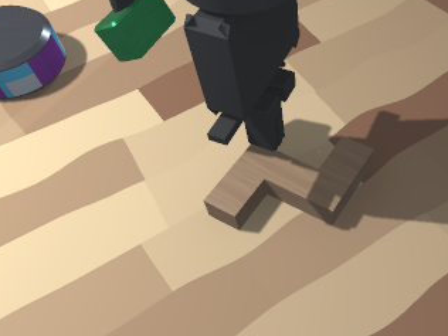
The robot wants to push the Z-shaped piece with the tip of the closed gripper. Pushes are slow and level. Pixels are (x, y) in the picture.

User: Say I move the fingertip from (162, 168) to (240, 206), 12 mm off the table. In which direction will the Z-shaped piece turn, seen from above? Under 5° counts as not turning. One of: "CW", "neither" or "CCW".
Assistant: CCW
